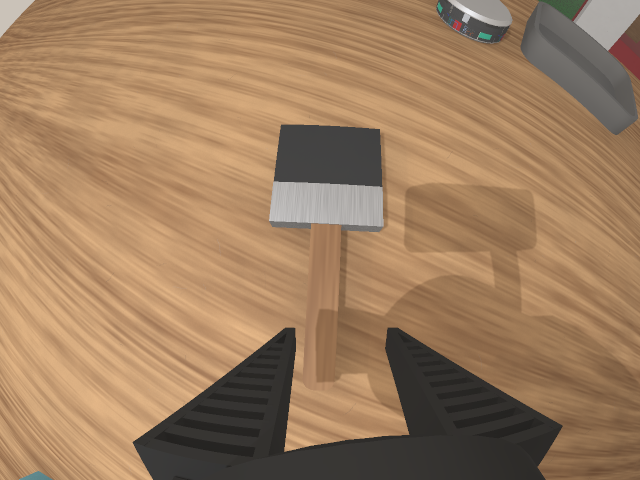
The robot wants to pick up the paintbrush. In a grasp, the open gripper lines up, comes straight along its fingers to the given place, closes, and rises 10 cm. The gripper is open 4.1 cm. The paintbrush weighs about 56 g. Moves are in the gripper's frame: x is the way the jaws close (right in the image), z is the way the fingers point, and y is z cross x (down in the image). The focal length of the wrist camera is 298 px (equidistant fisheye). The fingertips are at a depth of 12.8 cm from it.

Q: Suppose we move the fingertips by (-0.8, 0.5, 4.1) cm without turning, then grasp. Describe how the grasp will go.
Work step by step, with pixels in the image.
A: Open fingertips: (286, 311) and (357, 311)
Their height above the table: 0.8 cm
Way in: clear.
The fingers overlap it by 0.7 cm from their tips.
Width at the pads: 1.8 cm
Once gripped, the pads press on it head-on.
Weight: about 56 g
Center of mass: (326, 213)
The pads can hold that.
Answer: It's held firmly, and lifts cleanly.

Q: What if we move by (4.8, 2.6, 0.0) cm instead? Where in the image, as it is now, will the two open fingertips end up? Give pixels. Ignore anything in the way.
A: (394, 381) and (467, 373)

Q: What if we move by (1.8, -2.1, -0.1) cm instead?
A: (336, 297) and (429, 296)

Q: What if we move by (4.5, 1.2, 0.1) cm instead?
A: (391, 358) and (467, 352)
